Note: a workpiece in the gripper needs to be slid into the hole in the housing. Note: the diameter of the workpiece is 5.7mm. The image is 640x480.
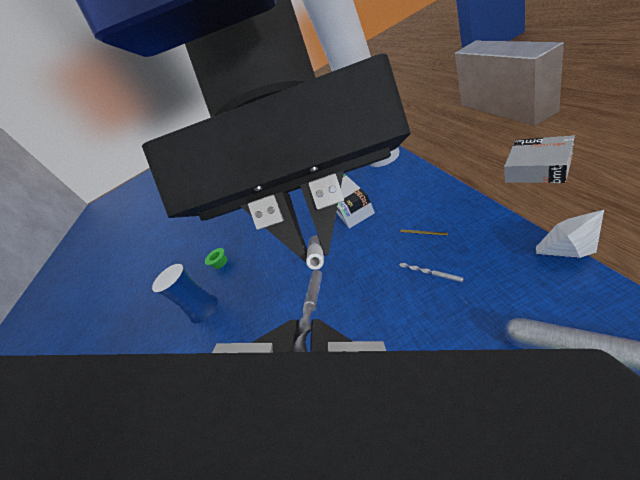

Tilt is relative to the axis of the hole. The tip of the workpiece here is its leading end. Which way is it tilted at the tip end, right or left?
right

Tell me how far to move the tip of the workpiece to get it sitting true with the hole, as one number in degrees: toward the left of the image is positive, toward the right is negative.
5°

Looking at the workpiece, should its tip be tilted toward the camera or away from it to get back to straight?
away

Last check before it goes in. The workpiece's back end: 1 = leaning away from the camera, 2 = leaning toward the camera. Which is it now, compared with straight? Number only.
1

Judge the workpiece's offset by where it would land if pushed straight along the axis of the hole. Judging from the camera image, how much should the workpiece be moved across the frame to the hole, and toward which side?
1 mm toward the left

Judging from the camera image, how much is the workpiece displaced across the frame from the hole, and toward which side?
1 mm toward the right

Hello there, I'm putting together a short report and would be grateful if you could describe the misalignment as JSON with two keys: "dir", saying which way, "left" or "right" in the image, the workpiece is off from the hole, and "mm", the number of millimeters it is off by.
{"dir": "right", "mm": 1}
